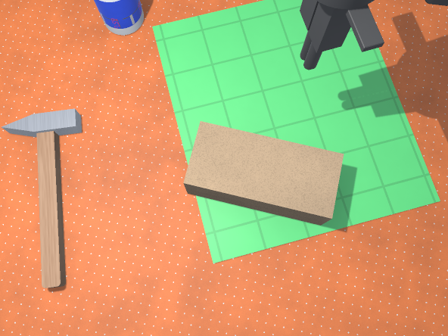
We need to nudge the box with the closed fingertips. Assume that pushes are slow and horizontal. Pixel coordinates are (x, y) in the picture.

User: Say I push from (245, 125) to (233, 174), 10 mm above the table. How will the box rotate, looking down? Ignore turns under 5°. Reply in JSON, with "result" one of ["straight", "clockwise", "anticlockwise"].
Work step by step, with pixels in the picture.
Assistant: In the picture, it goes mostly down.
The center of mass is at (262, 174). Projected to the push's height, it's at (260, 178).
The push's line passes left of the center of mass.
Pushing down, left of the center of mass, turns it counterclockwise.
Answer: {"result": "anticlockwise"}
